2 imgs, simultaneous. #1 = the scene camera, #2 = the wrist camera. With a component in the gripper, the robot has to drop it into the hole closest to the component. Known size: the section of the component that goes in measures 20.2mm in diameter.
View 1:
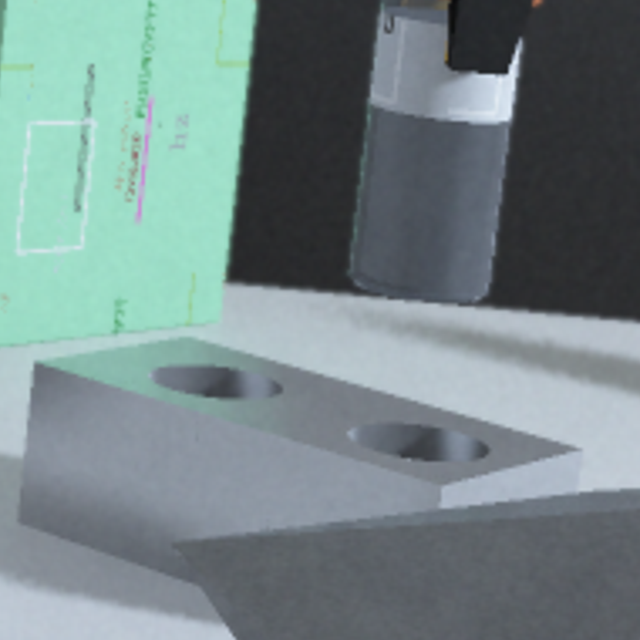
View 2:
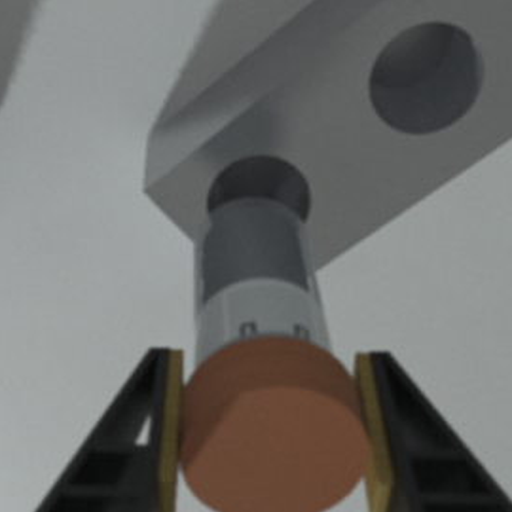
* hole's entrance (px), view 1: (419, 442)
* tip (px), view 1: (417, 288)
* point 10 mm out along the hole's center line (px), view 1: (427, 376)
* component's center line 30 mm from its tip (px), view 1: (443, 83)
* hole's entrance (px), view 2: (259, 203)
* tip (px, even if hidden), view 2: (250, 246)
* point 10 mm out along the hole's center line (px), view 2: (262, 228)
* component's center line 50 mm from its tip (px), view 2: (272, 442)
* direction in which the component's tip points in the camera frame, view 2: [-0.02, -0.61, 0.79]
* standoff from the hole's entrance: 23.6 mm
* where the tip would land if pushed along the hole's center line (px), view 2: (243, 185)
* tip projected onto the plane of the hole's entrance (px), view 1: (397, 446)
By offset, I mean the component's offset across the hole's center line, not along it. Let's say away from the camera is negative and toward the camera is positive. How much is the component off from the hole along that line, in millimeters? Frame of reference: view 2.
+4.5 mm
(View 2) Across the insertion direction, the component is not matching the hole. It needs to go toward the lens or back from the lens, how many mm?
Back from the lens, 4.5 mm.
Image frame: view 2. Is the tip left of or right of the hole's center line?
left
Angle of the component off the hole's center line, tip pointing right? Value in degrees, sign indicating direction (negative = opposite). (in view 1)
0
